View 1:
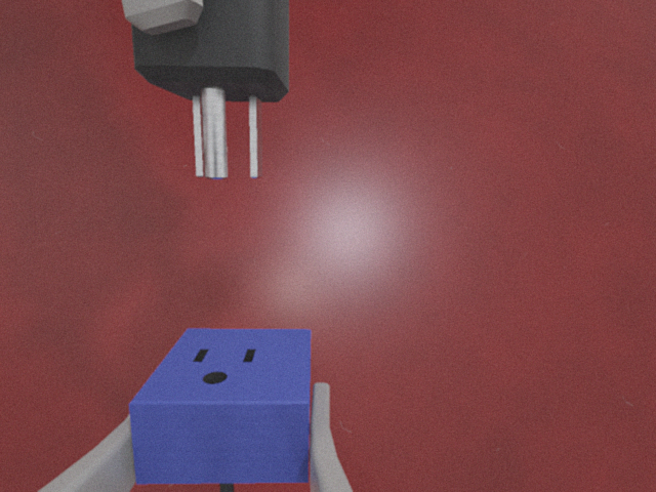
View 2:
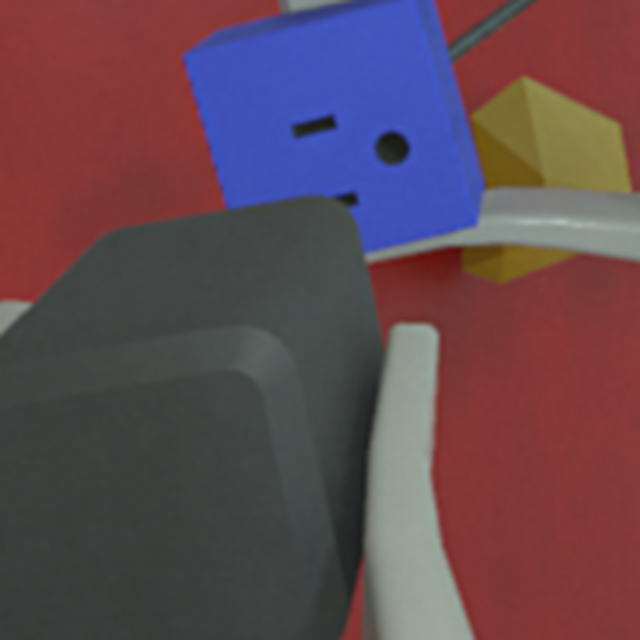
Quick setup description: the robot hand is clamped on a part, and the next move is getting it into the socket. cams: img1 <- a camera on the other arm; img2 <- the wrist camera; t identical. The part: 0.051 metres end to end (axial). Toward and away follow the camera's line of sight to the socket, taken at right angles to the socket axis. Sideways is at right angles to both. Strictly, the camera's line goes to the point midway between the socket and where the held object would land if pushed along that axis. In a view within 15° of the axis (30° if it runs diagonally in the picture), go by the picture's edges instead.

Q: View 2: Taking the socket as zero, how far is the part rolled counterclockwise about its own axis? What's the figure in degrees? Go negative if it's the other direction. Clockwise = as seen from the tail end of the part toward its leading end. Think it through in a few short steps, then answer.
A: Across its leading end, its midline runs from (219,270) to (355,247)
Matched to the socket, that would run from (220,275) to (354,242)
So it's rolled about 4° clockwise
=> -4

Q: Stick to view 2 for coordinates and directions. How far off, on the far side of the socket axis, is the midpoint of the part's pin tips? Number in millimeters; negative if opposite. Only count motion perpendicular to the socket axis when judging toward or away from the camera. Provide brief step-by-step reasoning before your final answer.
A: View 2: leading end at (286,259), socket at (356,157)
View 1: leading end at (224,178), socket at (220,365)
Let g be the gap along the axis, d the offset away from view 2's camera, and s the offset to the right in view 2
s ≈ -1.6 mm
In view 2 it looks 13.9 mm out along the axis: 0.34 g + 0.94 d + 0.01 s = 13.9
In view 1 it looks 40.5 mm out along the axis: 0.88 g + 0.4 d - 0.25 s = 40.5
Solving: g = 46.5 mm, d = -2.0 mm
=> -2.0

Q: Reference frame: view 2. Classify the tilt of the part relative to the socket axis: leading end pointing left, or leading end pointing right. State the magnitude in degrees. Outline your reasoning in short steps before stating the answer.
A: Leading end at (286,259)
50 mm back along its center line: (137,525)
If it were straight, that would be at (137,525)
The difference has a component of 0.0 px left
At about 13.51 px/mm, that's 0.0 / 13.51 = 0.0 mm
Its tail end leans asin(0.0 / 50) = 0° that way
=> 0°

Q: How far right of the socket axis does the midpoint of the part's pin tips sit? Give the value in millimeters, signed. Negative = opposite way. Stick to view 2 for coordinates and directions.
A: -1.6

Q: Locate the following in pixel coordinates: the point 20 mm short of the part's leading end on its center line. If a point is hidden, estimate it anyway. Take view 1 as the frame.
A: (221,84)

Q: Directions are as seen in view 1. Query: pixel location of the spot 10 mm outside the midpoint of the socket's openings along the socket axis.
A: (219,327)

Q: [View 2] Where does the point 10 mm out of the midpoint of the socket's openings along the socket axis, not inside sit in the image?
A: (345,178)

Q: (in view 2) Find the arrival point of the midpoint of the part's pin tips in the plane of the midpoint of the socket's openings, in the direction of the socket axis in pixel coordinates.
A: (352,142)

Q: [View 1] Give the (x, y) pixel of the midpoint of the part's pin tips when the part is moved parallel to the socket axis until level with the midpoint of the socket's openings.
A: (230,365)

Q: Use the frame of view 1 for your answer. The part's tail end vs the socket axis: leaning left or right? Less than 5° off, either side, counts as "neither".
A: neither
